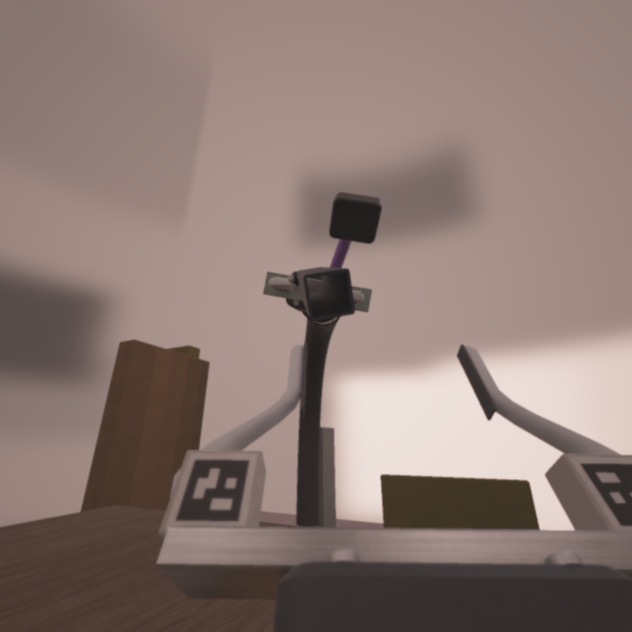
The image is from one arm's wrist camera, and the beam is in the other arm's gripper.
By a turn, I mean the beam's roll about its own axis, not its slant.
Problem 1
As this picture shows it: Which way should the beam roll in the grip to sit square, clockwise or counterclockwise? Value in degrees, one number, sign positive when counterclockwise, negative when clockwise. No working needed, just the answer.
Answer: -18
